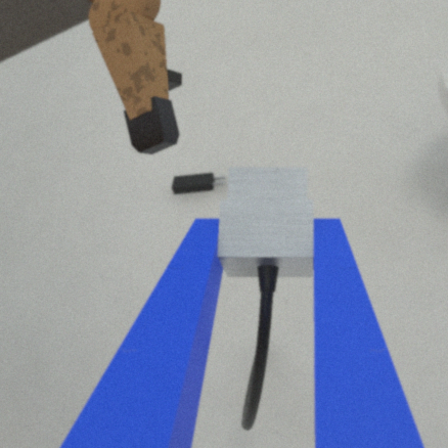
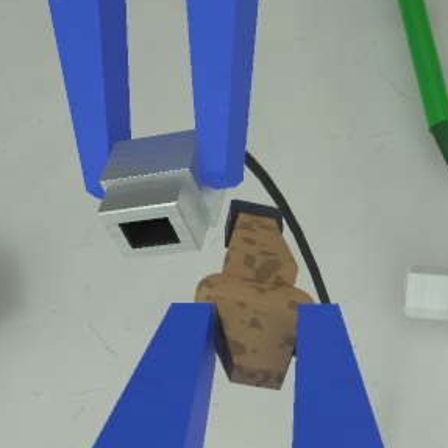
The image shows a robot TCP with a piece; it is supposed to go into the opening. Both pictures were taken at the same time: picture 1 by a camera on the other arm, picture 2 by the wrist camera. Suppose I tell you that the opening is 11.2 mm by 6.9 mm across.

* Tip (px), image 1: (157, 148)
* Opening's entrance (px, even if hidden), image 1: (269, 179)
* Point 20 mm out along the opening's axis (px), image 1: (271, 111)
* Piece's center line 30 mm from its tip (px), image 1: (130, 36)
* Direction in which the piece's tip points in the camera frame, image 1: [0.25, 0.97, -0.06]
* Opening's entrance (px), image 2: (149, 233)
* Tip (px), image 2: (253, 213)
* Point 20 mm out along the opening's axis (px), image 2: (128, 298)
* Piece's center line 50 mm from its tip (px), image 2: (256, 346)
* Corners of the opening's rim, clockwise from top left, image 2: (121, 225), (166, 219), (177, 241), (133, 246)
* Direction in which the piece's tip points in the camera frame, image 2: [-0.06, -0.54, 0.84]
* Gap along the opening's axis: 5.5 mm
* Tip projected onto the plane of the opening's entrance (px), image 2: (257, 196)
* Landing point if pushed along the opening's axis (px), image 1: (156, 168)

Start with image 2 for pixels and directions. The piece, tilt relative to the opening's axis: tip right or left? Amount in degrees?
Left, 5 degrees

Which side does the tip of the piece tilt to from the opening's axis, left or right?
Left

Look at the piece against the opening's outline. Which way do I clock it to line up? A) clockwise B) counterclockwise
B

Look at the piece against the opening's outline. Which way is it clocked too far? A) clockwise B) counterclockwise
A

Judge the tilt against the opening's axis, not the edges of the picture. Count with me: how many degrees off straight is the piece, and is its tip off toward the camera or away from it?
20 degrees, away from the camera.

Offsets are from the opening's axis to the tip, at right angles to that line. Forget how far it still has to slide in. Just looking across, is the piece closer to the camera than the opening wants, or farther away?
closer

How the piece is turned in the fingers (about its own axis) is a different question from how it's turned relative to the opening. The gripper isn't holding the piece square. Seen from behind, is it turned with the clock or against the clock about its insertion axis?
It's turned with the clock.
